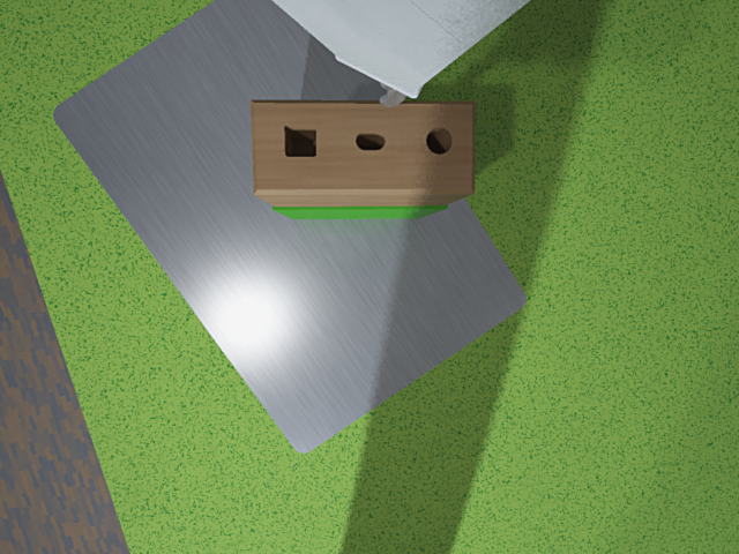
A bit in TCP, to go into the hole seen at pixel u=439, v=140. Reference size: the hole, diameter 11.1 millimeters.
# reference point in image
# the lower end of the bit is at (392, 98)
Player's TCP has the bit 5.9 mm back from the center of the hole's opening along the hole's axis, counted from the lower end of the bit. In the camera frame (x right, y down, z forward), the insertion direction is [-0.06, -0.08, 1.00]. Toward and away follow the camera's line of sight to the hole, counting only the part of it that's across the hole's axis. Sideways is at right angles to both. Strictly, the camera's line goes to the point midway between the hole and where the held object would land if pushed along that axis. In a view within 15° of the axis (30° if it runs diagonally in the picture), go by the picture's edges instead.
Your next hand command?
Tilt the bit's tail end 8 deg further from the camera, pivoting on its leading end. Shift the bit 25.2 mm to the right and 2.6 mm nearer to the camera. Then push it straight in.
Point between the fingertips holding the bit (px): (403, 24)
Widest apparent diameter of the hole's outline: 27 px
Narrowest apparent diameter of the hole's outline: 26 px
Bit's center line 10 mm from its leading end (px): (393, 92)
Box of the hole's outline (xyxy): [426, 127, 452, 154]
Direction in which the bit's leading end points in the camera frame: [0.02, -0.20, 0.98]
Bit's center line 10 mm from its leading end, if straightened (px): (395, 89)
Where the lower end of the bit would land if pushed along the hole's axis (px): (391, 103)
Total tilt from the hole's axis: 8 deg
